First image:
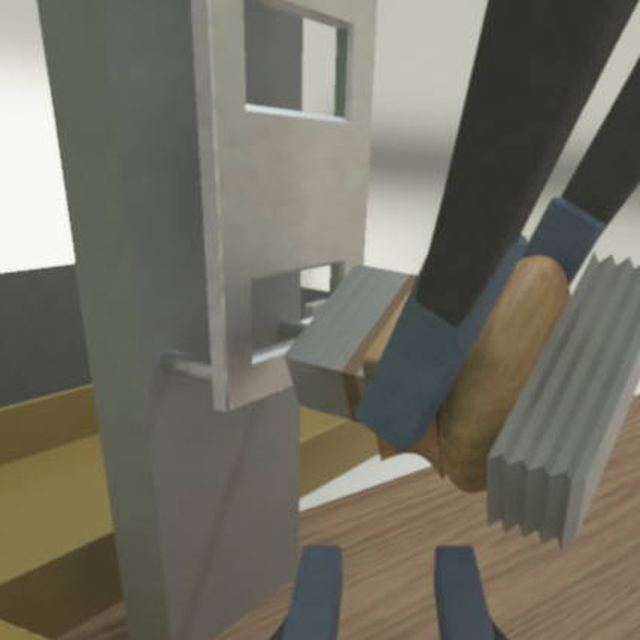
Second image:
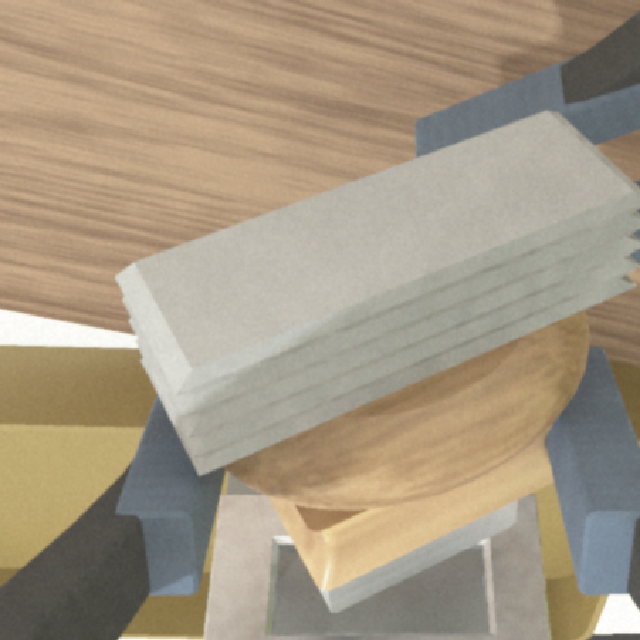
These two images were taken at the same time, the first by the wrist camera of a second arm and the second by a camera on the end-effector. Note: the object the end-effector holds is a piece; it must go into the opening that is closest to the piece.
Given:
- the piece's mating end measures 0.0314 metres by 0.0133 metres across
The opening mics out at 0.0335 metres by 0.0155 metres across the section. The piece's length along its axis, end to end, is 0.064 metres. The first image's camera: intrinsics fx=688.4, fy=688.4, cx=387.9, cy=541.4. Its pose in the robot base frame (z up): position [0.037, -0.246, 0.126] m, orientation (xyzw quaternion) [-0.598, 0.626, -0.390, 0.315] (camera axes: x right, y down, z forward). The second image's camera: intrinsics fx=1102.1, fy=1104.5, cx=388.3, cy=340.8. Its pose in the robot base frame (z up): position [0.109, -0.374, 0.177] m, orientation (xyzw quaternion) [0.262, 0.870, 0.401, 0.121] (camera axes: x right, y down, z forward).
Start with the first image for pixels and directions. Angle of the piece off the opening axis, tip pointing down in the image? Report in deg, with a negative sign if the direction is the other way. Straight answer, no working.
-1

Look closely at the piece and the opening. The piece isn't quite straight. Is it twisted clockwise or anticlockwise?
anticlockwise

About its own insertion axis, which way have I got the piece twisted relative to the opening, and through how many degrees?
Counterclockwise, through 28 degrees.

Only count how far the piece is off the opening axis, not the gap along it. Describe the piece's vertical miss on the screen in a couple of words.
Too far down

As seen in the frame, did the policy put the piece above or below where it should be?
Below

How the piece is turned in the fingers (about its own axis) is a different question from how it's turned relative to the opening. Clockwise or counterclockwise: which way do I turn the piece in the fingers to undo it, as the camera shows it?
clockwise

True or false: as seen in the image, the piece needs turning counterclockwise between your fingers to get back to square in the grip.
False

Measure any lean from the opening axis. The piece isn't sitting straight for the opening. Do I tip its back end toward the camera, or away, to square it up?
Toward

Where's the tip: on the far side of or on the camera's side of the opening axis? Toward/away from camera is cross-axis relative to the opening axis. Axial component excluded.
Camera's side

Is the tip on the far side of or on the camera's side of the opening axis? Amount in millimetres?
Camera's side, 2.8 mm
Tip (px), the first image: (326, 333)
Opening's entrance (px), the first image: (302, 308)
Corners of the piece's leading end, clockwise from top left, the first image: (353, 266), (362, 314), (298, 401), (283, 355)
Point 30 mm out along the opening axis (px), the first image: (423, 332)
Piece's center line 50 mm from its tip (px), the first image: (552, 385)
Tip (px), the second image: (405, 537)
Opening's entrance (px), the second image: (380, 584)
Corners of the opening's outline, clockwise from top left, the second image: (277, 541), (484, 541), (490, 630), (271, 630)
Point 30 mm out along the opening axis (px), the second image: (379, 478)
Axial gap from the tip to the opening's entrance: 8.9 mm
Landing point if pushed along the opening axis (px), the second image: (404, 566)
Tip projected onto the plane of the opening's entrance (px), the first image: (292, 326)
